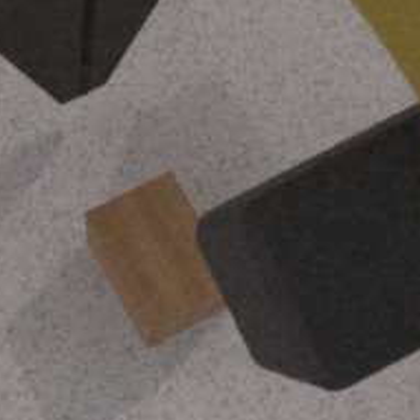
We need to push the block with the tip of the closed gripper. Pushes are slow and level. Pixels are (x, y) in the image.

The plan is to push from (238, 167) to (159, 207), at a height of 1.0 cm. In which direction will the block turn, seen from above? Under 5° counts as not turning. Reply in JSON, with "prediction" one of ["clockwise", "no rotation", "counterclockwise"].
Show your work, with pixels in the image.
In the image, it goes mostly left.
The center of mass is at (158, 261).
The push's line passes above the center of mass.
Pushing left, above the center of mass, turns it counterclockwise.
Answer: {"prediction": "counterclockwise"}
